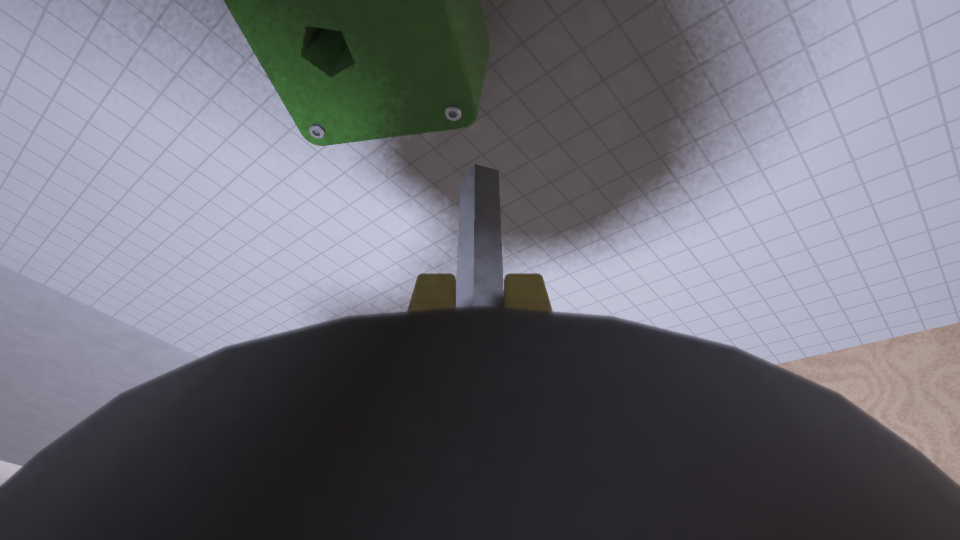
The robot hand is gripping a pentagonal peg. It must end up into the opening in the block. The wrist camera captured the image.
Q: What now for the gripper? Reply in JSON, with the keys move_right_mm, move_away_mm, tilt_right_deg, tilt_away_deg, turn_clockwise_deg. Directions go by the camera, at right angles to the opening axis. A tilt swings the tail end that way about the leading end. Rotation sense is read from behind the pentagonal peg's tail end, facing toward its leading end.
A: {"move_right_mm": -44.4, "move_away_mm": -20.0, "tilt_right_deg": -4, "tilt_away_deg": 8, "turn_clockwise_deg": -13}
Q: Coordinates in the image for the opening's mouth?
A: (326, 51)
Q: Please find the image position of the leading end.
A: (481, 179)
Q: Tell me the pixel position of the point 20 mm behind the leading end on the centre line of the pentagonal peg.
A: (481, 228)
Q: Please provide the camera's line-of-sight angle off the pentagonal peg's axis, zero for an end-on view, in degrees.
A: 36 degrees
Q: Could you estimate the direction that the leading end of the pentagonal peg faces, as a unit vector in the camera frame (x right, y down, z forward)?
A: [0.00, -0.71, 0.71]
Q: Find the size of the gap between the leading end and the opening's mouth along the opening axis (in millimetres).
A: 0.9 mm
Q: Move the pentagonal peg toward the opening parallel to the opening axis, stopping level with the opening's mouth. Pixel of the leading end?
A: (481, 177)
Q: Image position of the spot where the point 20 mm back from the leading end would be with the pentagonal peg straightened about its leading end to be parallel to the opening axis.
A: (472, 234)
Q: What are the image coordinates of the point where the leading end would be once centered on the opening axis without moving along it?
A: (325, 53)
